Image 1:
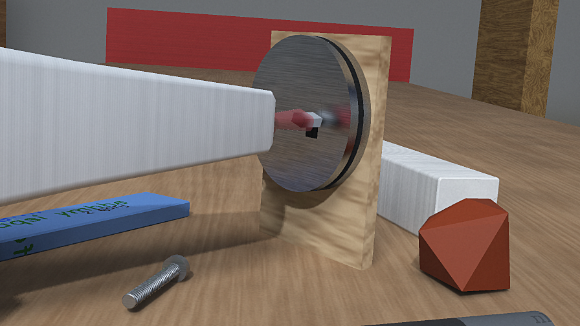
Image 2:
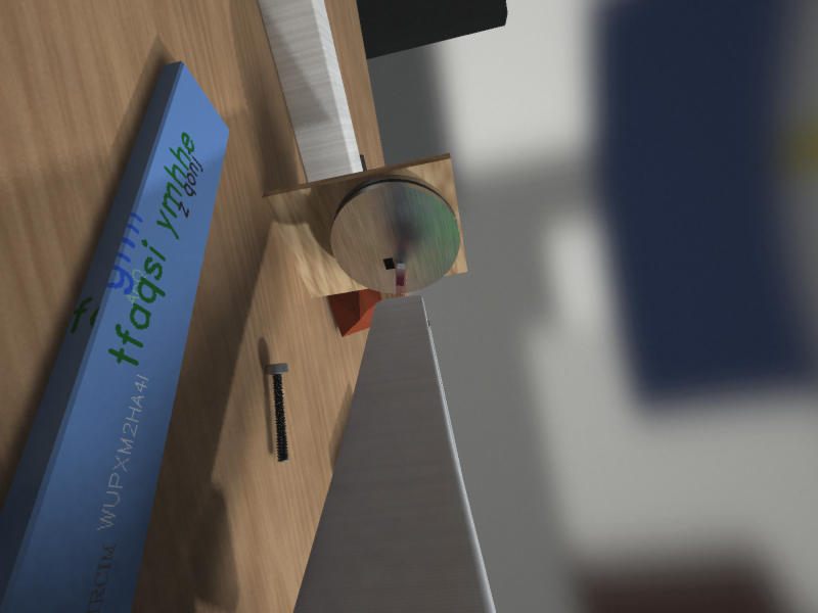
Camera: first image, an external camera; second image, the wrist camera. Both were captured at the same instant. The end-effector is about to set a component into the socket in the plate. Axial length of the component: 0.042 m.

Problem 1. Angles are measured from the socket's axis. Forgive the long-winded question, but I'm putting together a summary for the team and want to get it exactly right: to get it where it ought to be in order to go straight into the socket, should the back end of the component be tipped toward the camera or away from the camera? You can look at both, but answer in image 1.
Away

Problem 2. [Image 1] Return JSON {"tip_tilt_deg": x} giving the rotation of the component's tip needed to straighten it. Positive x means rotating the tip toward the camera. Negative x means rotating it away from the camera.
{"tip_tilt_deg": 3}

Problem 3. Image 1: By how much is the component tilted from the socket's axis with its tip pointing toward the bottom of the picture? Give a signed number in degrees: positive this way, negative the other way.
-1

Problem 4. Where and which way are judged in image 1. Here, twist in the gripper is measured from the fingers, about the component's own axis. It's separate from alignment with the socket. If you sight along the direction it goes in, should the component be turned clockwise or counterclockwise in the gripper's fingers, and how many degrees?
Counterclockwise, 18 degrees

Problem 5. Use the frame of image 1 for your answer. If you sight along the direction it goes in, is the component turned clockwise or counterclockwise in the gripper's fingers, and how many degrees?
Clockwise, 18 degrees

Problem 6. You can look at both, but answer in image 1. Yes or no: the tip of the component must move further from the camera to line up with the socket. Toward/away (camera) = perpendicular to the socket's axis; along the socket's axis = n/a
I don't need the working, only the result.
yes

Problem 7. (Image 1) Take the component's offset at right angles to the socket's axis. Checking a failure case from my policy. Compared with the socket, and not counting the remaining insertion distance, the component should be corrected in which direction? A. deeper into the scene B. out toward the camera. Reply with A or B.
A

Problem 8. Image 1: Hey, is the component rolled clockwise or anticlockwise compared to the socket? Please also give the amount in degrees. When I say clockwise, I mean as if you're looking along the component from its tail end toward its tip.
18° clockwise
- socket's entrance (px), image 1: [311, 131]
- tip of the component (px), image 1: [316, 119]
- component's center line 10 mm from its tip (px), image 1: [294, 120]
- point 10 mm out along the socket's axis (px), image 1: [287, 132]
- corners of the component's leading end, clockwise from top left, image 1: [313, 112], [323, 118], [320, 126], [310, 120]
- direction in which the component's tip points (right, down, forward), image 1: [0.73, -0.07, 0.68]
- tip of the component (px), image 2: [400, 267]
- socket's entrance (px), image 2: [389, 263]
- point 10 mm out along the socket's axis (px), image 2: [388, 278]
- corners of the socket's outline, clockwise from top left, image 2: [383, 259], [391, 257], [394, 268], [386, 269]
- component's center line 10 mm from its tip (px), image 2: [400, 283]
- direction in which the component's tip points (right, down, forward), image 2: [-0.01, -0.73, 0.69]
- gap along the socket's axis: 0.5 mm
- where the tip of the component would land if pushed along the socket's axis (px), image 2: [400, 266]
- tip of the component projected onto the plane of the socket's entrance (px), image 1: [317, 119]
